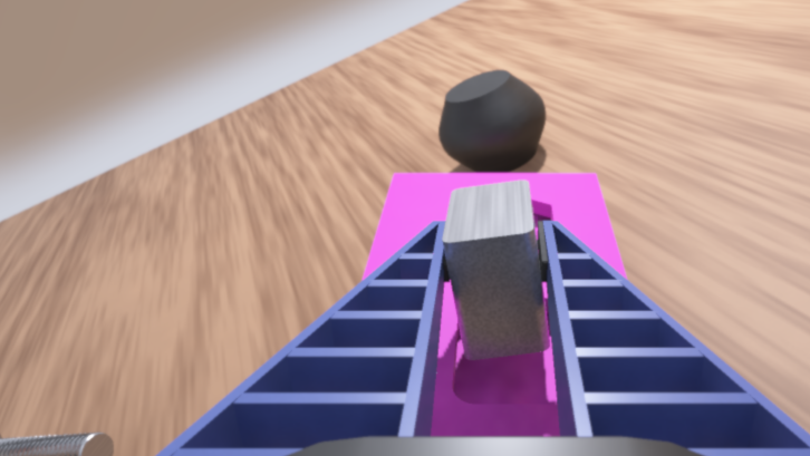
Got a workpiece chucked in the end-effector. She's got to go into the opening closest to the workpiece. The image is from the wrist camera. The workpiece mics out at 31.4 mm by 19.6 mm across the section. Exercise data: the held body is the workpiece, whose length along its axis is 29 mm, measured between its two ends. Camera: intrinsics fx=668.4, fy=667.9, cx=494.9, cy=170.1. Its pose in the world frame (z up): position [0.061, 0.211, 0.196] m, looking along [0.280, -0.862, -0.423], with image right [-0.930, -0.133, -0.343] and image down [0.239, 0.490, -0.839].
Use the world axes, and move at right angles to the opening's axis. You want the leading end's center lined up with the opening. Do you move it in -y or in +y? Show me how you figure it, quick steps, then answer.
Move right ≈ 0.7 mm, along [-0.93, -0.11, -0.34]
Move away from the camera ≈ -3.5 mm, along [0.12, -0.99, -0.01]
y: 0.7 × -0.11 + -3.5 × -0.99 = 3.4 mm
Answer: +y
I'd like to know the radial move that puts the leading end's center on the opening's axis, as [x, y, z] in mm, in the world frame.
[-1.1, 3.4, -0.2]
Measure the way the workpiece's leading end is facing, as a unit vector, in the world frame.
[0.18, 0.15, -0.97]
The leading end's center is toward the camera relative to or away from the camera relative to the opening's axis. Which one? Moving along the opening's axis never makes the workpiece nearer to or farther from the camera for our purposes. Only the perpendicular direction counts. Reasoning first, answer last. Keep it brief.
Leading end at (506,317), opening at (509,344)
Gap along the axis ≈ 5.4 mm
Pushed straight in, it lands at (506,335)
Its miss has a component of 9.6 px away from the camera
Scale that way ≈ 2.75 px/mm
Offset = 9.6 / 2.75 = 3.5 mm
Answer: Away
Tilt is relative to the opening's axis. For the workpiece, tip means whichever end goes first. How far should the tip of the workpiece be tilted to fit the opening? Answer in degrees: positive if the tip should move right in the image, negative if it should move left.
-9°
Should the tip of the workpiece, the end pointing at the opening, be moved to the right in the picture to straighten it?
No
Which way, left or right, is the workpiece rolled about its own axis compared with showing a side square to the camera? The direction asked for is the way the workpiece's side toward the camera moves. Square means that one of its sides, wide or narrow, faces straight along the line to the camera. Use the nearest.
Left
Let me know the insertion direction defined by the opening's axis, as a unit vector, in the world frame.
[0.34, 0.05, -0.94]
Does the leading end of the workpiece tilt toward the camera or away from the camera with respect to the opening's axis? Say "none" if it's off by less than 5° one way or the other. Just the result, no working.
Toward
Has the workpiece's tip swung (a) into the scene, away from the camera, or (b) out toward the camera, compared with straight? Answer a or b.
b
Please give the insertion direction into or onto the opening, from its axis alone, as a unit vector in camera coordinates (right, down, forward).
[0.00, 0.89, 0.45]
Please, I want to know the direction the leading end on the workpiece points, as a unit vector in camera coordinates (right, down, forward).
[0.15, 0.93, 0.33]
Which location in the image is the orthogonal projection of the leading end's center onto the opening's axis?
(509,327)
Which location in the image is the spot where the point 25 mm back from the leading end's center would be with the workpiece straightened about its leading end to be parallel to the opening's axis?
(507,230)
